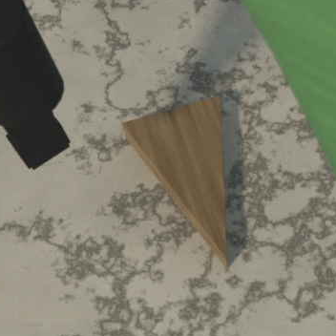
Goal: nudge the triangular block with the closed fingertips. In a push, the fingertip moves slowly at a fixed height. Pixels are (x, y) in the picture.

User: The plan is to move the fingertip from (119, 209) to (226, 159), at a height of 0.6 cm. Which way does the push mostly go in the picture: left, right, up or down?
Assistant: right

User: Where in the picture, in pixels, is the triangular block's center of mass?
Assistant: (189, 162)

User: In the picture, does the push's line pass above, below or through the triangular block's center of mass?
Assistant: Below it

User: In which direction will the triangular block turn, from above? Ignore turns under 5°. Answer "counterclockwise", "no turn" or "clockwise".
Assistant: counterclockwise
